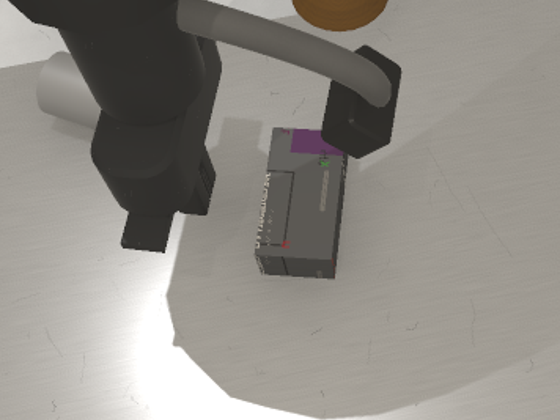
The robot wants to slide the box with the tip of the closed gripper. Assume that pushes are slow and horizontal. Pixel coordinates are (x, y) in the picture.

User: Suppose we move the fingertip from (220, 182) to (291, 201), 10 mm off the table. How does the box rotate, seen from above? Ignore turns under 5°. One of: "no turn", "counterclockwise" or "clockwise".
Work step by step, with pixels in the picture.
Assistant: In the picture, it goes mostly right.
The center of mass is at (303, 202).
The push's line passes through the center of mass.
Pushing right, through the center of mass, slides it with almost no turn.
Answer: no turn
